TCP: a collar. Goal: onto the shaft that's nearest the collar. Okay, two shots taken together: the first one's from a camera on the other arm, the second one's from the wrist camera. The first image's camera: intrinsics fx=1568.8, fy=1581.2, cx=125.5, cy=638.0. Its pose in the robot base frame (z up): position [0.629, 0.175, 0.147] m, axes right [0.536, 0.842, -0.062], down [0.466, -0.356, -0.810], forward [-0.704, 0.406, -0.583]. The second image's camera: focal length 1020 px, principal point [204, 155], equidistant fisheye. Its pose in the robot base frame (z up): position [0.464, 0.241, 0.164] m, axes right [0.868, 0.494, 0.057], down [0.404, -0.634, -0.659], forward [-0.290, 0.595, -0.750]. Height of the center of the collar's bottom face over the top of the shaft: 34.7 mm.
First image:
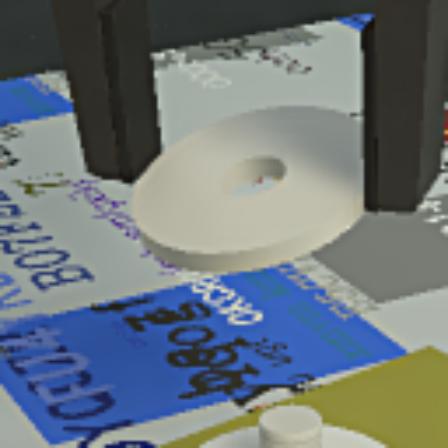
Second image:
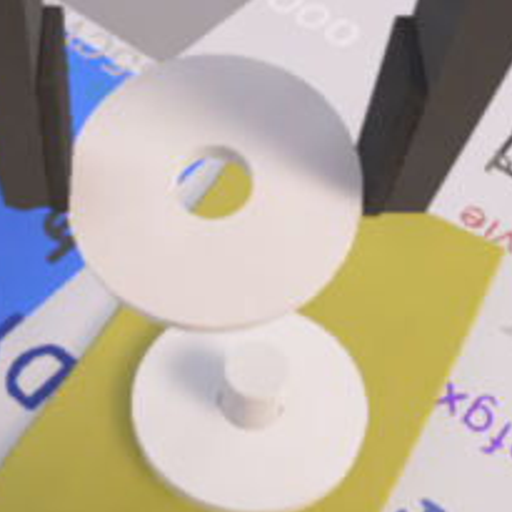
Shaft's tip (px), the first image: [290, 419]
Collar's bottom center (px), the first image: [257, 197]
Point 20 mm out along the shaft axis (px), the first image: [290, 309]
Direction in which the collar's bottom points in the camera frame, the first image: [0.26, 0.66, 0.71]
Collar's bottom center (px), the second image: [214, 193]
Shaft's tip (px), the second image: [257, 368]
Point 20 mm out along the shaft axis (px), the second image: [270, 301]
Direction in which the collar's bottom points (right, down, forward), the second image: [0.04, 0.44, 0.90]
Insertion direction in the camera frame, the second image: [-0.06, 0.66, 0.75]
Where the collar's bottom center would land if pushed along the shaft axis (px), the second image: [200, 325]
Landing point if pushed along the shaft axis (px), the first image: [260, 389]

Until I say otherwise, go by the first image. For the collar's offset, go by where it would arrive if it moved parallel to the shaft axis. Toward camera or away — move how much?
11 mm toward the camera.

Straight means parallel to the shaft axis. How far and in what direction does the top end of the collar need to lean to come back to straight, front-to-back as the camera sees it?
12° away from the camera

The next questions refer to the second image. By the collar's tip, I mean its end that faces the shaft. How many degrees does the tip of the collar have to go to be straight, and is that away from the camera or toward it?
16°, toward the camera

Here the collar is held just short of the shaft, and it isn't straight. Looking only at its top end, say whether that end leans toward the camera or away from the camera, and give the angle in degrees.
Toward the camera, 16°
